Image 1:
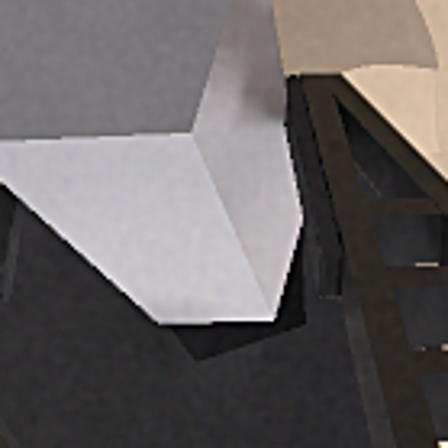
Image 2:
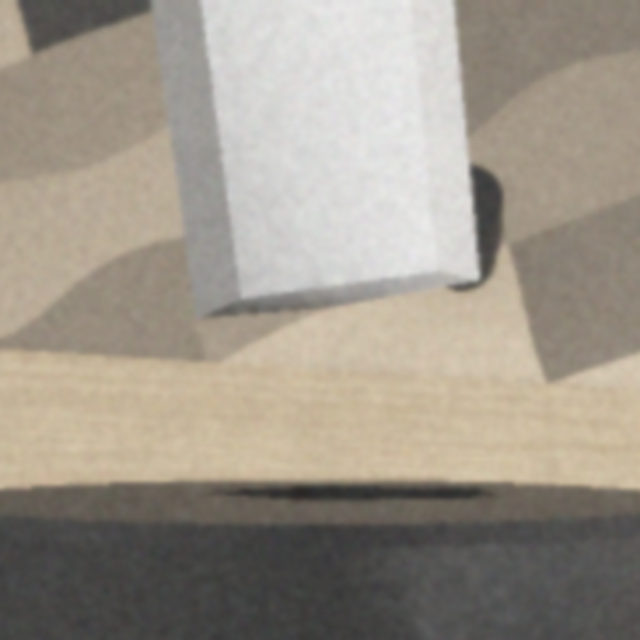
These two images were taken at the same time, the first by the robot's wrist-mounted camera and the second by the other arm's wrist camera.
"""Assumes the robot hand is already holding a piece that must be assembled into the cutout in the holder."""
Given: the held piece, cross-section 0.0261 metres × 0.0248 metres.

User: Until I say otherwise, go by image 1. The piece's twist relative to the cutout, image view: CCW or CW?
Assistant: CW
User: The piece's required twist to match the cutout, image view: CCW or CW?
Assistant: CCW
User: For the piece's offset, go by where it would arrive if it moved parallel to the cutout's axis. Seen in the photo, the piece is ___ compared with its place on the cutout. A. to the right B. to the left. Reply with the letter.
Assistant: B
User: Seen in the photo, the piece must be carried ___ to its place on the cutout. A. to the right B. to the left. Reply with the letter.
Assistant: A
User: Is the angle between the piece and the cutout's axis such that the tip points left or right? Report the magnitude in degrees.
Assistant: 7° right
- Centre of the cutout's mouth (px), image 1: (224, 267)
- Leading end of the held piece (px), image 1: (214, 242)
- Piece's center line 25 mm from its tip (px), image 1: (195, 207)
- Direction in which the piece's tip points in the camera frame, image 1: [0.15, 0.27, 0.95]
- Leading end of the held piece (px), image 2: (337, 295)
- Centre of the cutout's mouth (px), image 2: (359, 492)
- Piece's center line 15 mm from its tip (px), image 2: (315, 110)
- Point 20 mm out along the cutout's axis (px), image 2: (361, 257)
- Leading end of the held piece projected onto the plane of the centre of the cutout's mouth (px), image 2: (336, 491)
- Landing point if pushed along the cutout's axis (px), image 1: (210, 262)
